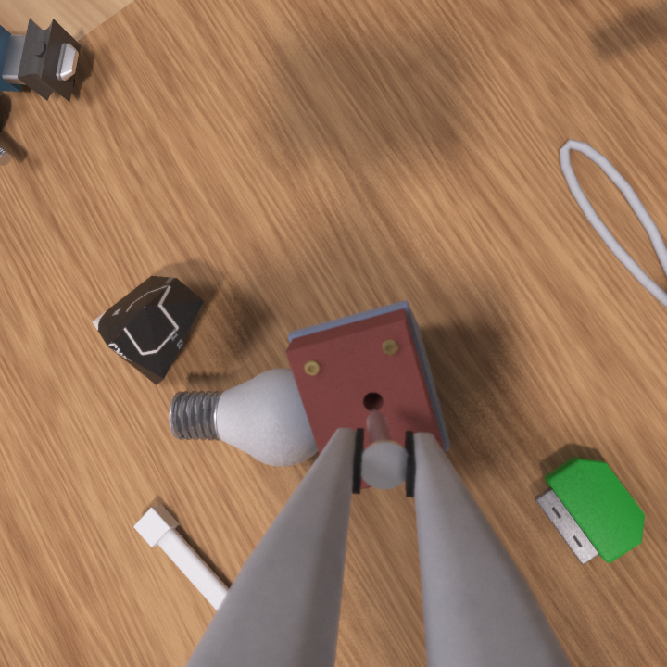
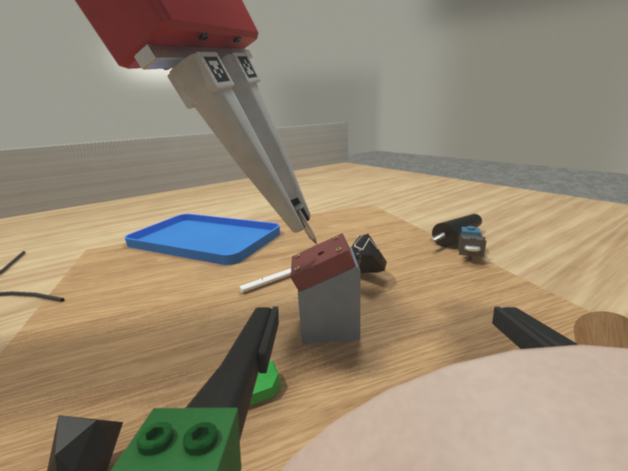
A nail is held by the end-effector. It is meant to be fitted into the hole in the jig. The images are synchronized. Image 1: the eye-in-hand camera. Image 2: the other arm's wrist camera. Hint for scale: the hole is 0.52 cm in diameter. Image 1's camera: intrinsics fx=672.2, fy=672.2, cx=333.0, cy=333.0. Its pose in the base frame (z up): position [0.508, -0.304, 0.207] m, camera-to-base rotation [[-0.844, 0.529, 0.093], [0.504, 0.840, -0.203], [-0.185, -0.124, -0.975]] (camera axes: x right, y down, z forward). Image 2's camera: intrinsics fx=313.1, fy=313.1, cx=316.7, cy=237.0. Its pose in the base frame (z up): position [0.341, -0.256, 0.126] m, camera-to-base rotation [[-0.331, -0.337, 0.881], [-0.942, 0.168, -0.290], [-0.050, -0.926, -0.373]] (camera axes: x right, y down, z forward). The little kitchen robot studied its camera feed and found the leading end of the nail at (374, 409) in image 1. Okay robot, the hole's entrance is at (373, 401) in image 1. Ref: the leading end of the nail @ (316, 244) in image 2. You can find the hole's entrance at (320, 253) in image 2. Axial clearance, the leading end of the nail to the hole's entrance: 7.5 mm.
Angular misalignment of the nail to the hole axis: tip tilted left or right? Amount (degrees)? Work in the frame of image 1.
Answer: left, 5°
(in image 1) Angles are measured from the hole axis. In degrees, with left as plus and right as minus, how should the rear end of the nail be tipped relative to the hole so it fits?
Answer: +5°
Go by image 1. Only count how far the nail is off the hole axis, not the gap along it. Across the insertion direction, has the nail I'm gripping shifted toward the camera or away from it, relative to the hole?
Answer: It has shifted toward the camera.
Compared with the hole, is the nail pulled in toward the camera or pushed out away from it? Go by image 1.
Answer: Pulled in
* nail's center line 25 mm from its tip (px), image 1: (383, 456)
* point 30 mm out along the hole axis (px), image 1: (370, 452)
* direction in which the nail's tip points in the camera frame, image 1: [-0.01, -0.27, 0.96]
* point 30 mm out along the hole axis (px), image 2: (300, 215)
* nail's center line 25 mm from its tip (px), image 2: (298, 214)
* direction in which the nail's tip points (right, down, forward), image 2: [0.47, 0.78, 0.42]
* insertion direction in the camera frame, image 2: [0.44, 0.83, 0.35]
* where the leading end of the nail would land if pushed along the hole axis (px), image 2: (321, 253)
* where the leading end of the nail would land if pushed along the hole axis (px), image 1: (375, 398)
